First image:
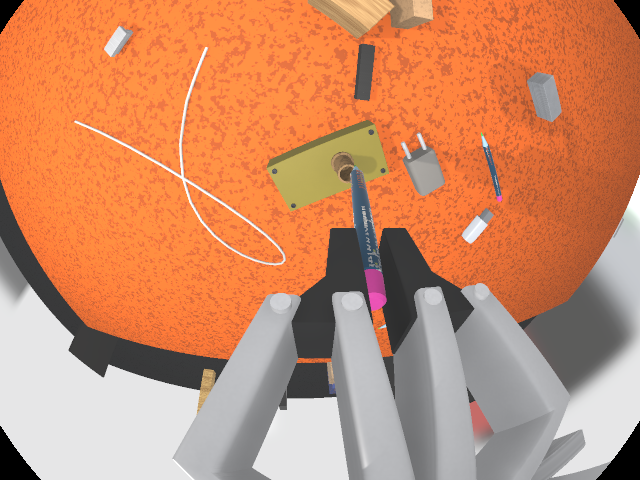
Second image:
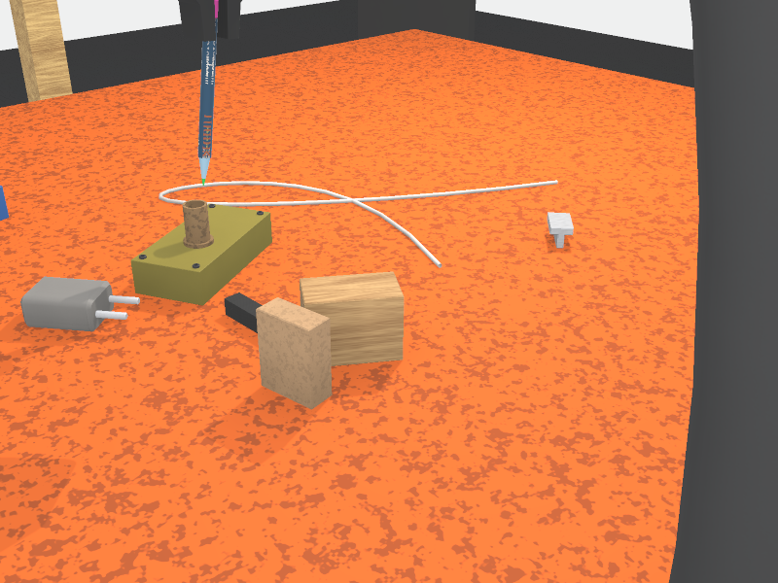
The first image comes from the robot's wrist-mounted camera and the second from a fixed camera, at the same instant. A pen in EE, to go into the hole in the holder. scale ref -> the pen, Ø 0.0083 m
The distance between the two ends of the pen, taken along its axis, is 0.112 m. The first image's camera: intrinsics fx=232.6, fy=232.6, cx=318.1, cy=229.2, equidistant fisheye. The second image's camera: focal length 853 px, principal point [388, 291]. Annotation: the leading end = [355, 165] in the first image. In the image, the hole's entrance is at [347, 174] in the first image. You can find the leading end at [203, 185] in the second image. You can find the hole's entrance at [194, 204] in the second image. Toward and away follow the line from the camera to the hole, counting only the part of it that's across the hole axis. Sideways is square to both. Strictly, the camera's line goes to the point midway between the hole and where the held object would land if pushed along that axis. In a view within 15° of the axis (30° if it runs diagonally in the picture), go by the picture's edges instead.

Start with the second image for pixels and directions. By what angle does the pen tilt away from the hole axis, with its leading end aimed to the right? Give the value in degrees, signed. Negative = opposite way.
-8
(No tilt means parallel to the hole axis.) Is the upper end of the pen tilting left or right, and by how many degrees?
Right, 8 degrees
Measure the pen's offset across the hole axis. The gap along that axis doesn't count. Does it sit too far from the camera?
No.
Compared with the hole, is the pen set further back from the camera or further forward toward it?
Further forward
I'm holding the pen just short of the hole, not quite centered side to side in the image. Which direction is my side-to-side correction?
Leftward.
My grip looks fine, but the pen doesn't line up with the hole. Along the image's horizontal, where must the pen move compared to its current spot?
To the left of it.
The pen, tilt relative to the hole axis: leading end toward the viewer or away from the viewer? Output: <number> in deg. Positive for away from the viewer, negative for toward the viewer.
-5
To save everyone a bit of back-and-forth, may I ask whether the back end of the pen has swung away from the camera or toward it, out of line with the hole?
Away
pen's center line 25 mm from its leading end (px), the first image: [357, 179]
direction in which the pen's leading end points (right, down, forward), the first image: [0.09, -0.58, 0.81]
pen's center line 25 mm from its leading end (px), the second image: [205, 146]
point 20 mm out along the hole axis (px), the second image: [191, 174]
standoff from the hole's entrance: 1.68 cm
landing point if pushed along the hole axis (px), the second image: [205, 209]
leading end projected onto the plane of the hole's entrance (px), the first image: [350, 158]
